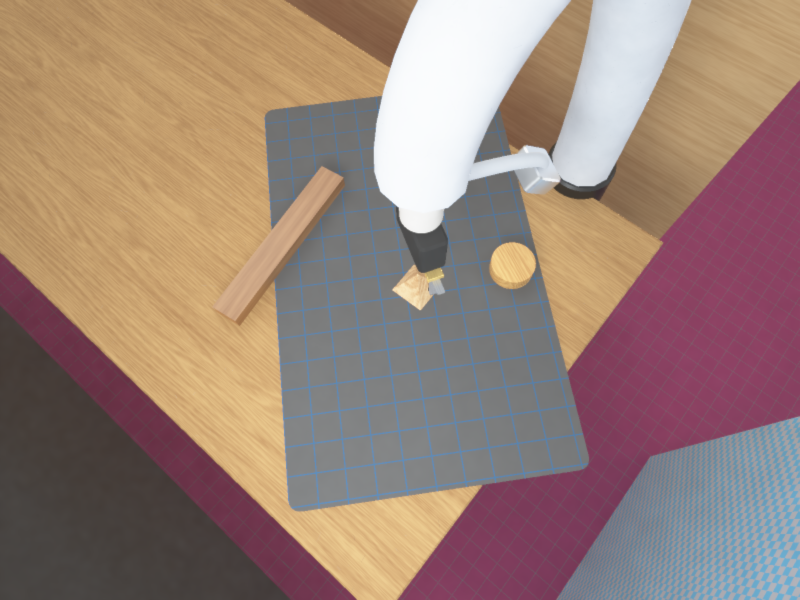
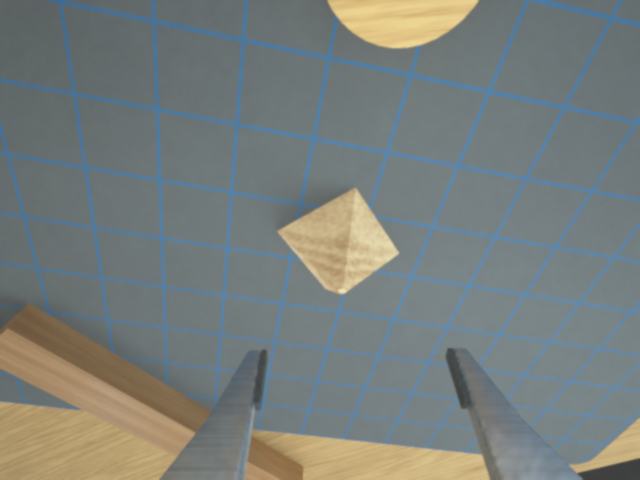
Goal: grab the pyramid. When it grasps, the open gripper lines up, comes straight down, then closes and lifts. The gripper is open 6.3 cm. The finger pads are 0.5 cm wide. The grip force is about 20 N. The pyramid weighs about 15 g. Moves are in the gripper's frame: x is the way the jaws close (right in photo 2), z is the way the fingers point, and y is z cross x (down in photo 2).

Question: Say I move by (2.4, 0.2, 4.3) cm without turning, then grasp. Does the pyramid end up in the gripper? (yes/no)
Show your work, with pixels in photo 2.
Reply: Open fingertips: (332, 278) and (475, 276)
Their height above the table: 2.7 cm
Way in: a finger hits the pyramid at (332, 284).
Answer: no

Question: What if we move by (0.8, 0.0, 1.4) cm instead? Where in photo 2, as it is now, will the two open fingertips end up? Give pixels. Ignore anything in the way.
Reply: (292, 323) and (457, 321)

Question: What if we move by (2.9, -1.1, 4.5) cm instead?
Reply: (344, 252) and (492, 250)

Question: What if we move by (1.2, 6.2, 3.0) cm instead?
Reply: (309, 387) and (435, 386)

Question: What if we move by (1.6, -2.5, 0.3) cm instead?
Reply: (311, 295) and (506, 292)

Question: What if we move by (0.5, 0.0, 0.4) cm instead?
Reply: (282, 345) and (457, 343)

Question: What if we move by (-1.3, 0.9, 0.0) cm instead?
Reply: (233, 370) and (404, 369)

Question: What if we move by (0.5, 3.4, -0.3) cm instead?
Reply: (286, 417) and (446, 416)

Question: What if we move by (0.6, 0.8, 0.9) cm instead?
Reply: (287, 348) and (452, 347)
